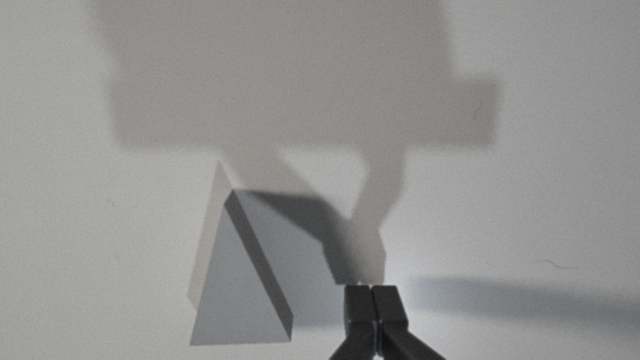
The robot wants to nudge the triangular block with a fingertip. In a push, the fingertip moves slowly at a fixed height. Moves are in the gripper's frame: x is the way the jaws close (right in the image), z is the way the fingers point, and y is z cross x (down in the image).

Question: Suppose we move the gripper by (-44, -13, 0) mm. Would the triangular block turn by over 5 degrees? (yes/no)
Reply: yes

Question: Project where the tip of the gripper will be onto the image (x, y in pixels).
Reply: (240, 267)

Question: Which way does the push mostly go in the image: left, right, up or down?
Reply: left

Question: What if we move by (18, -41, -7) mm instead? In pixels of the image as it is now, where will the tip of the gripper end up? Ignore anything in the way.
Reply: (437, 195)
